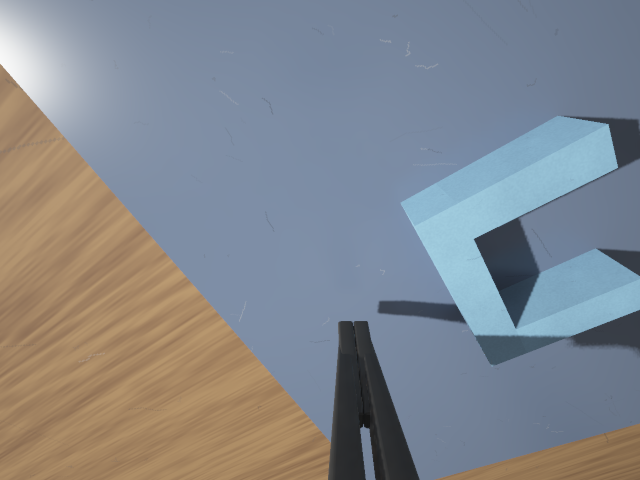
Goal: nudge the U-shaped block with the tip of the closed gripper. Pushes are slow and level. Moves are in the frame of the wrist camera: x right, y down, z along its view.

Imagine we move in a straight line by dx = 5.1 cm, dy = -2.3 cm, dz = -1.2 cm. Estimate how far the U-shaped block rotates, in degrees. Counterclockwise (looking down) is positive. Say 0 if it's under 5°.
0

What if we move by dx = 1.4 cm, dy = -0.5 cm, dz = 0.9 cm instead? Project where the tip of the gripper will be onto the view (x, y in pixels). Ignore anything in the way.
(382, 310)
